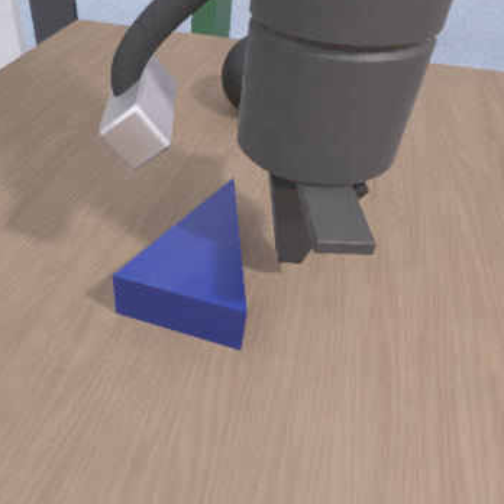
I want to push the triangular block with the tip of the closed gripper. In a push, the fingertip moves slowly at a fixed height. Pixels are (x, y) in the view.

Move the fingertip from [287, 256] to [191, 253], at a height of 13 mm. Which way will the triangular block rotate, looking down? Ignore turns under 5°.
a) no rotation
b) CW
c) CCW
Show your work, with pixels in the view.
In the view, it goes mostly left.
The center of mass is at [198, 266].
The push's line passes above the center of mass.
Pushing left, above the center of mass, turns it counterclockwise.
Answer: c
